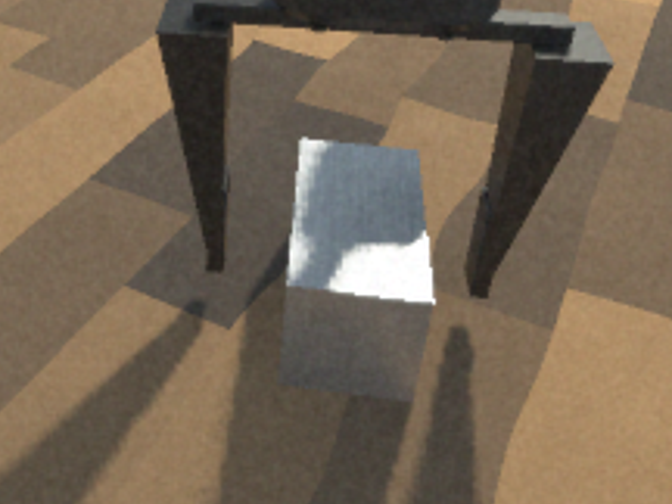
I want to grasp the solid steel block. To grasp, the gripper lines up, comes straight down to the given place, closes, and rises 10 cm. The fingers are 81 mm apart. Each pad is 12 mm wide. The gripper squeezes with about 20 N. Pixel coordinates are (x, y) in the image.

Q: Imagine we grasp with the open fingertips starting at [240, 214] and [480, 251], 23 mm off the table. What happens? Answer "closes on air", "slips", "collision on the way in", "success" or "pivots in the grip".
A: success
